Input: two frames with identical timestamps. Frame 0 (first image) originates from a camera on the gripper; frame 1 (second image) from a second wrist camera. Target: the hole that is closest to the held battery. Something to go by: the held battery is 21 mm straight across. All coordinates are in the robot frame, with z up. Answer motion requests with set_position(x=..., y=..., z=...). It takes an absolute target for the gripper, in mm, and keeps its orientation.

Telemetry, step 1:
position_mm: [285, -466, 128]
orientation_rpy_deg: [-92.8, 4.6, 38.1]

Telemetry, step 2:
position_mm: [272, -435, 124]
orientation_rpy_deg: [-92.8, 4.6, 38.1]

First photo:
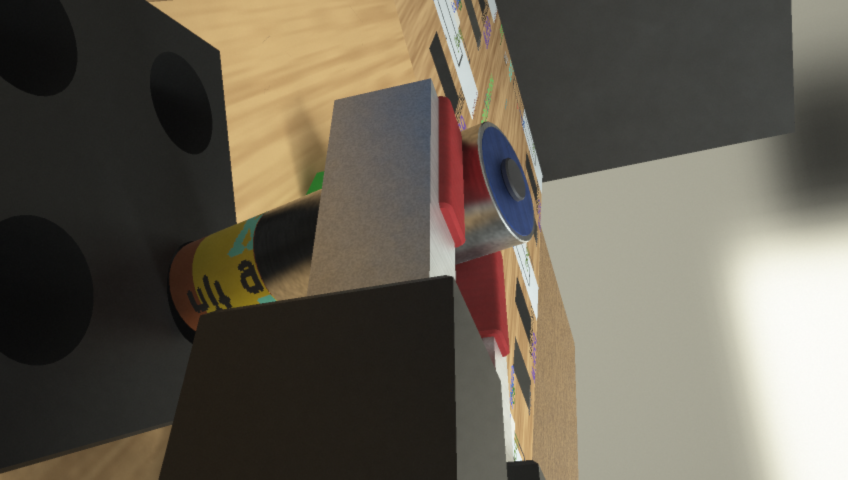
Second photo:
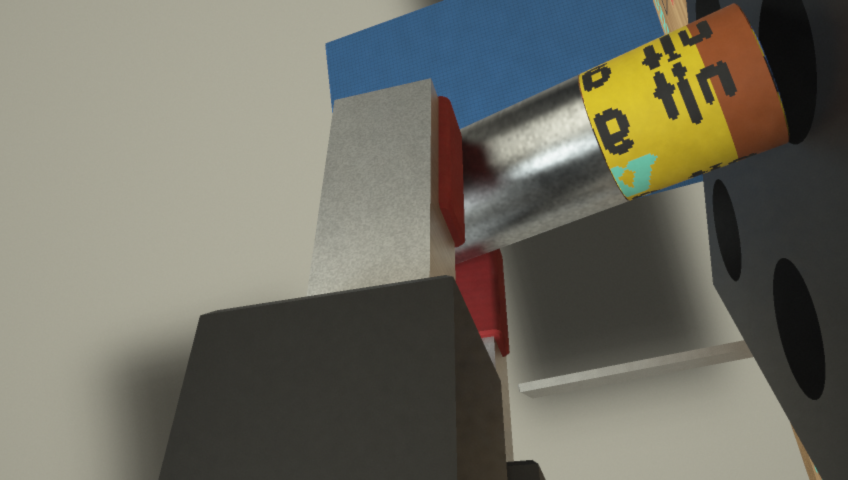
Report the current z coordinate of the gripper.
124
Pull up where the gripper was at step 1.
[285, -466, 128]
